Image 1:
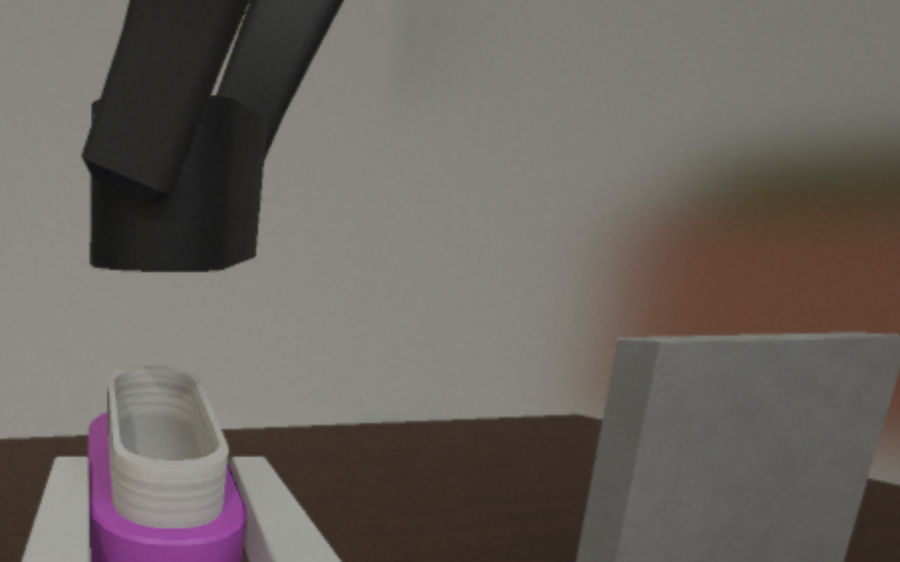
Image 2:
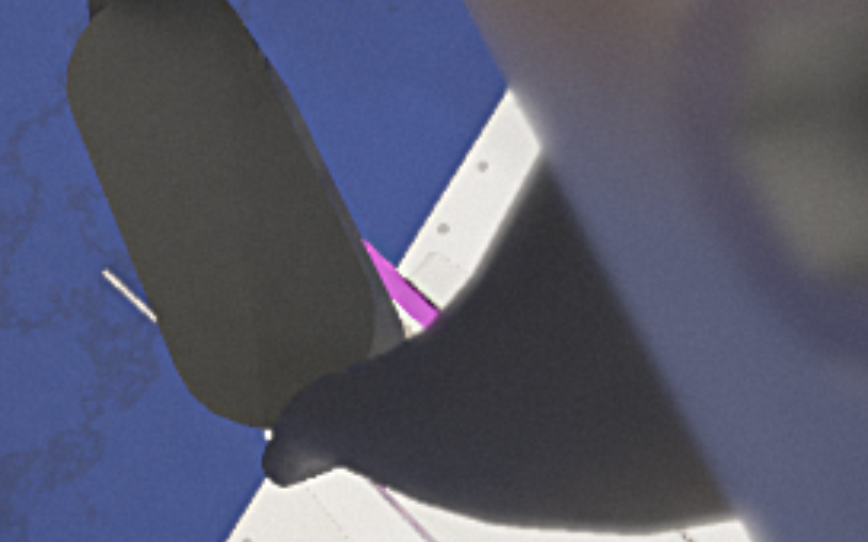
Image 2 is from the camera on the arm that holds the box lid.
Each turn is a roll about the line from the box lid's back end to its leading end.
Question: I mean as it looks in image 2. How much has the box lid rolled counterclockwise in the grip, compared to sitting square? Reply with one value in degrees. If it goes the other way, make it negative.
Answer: 2
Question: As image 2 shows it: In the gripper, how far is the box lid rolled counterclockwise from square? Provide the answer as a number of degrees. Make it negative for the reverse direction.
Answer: 2
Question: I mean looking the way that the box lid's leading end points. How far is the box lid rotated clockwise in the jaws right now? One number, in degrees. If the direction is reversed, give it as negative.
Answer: -2
